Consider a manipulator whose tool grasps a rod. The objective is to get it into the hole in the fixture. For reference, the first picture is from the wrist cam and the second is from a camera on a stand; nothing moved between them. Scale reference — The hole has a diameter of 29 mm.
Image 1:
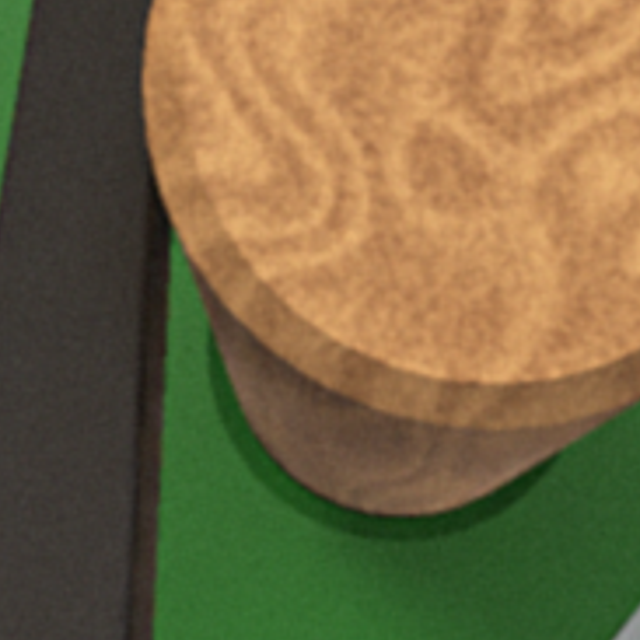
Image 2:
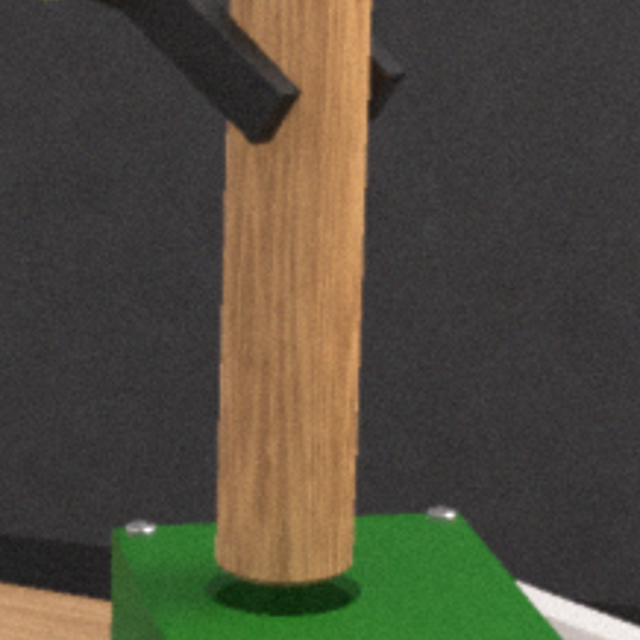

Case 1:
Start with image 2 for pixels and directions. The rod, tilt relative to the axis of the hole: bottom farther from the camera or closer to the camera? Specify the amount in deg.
0°
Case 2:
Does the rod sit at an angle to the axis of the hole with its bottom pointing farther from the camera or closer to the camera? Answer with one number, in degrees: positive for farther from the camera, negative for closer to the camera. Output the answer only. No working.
0
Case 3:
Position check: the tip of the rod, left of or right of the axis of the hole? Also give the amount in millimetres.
0.0 mm
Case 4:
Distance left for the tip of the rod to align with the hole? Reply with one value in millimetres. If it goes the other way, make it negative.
0.0
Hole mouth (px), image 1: (399, 346)
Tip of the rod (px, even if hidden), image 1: (400, 342)
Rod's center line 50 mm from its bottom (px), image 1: (423, 276)
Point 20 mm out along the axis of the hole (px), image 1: (406, 326)
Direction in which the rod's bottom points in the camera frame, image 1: [0.00, 0.18, 0.98]
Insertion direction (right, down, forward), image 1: [0.00, 0.18, 0.98]
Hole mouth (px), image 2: (283, 589)
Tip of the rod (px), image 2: (284, 566)
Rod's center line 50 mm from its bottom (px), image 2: (290, 335)
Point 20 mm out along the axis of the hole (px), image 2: (285, 498)
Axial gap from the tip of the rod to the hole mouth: 5.1 mm
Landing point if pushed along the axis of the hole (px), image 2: (283, 589)
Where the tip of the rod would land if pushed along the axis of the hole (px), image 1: (399, 346)
